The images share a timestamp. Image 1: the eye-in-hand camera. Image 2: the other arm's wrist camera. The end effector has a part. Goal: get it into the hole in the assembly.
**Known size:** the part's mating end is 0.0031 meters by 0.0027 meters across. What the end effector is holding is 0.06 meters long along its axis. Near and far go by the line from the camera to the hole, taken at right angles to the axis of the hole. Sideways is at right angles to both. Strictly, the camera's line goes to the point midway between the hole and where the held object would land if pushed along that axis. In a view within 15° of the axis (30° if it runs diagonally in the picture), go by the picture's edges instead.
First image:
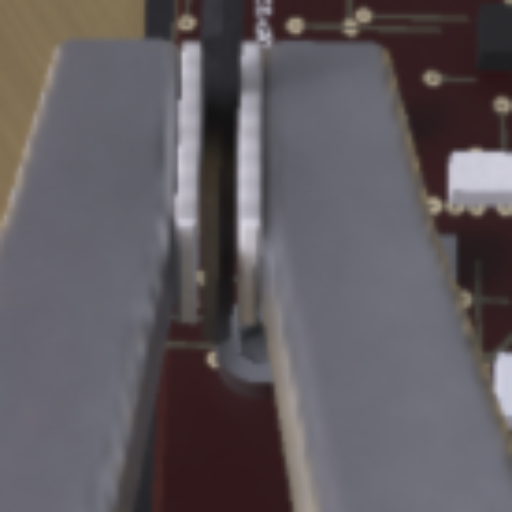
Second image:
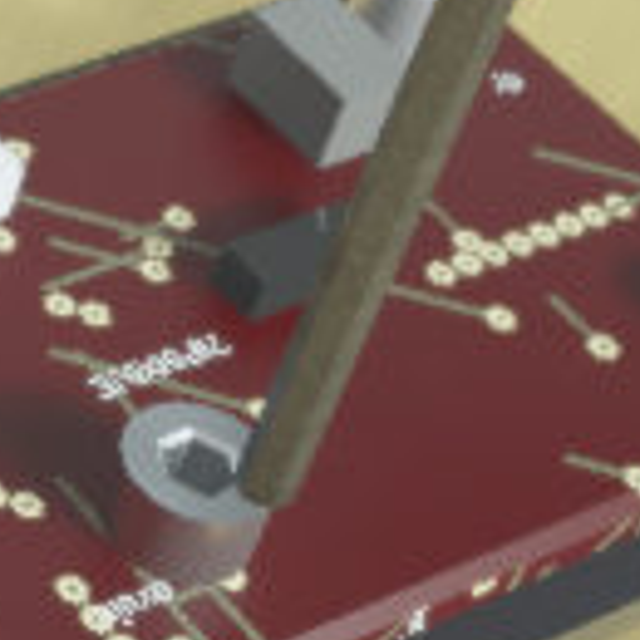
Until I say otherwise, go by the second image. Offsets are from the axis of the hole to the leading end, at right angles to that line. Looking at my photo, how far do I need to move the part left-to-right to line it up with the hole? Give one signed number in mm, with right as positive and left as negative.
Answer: -3 mm
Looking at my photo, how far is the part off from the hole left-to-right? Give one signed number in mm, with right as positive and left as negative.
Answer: +3 mm
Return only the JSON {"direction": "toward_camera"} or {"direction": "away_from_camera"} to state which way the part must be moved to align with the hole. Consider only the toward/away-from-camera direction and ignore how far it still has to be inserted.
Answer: {"direction": "away_from_camera"}
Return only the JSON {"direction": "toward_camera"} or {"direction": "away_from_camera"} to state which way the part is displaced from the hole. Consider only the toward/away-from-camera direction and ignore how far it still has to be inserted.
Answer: {"direction": "toward_camera"}
